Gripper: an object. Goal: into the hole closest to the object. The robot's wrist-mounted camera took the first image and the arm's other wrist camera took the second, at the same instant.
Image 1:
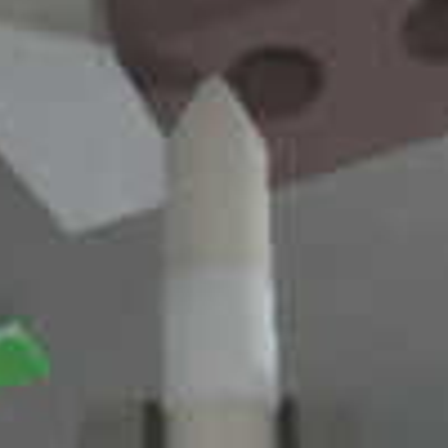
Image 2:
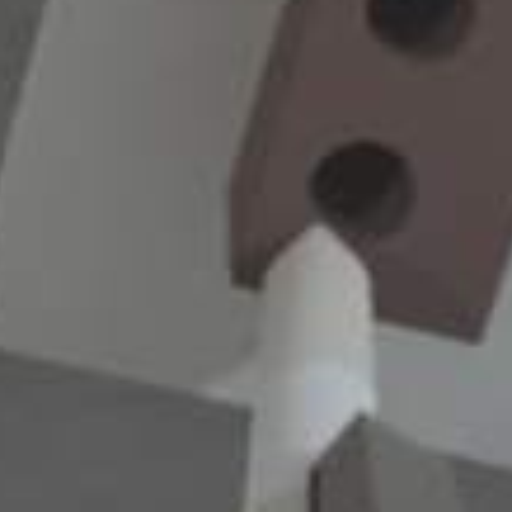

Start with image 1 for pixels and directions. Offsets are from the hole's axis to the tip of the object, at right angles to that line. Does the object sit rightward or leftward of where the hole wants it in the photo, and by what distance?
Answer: Leftward, 7 mm
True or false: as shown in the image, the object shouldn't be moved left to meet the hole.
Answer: True
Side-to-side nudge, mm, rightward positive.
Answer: 7 mm
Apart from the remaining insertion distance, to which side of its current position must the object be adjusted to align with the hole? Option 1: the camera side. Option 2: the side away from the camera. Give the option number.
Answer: 2
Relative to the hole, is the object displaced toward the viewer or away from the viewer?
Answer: Toward the viewer
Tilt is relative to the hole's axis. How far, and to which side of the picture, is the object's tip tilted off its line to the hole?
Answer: 10° to the right
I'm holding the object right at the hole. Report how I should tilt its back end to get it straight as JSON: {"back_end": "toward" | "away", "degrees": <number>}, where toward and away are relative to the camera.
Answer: {"back_end": "away", "degrees": 2}
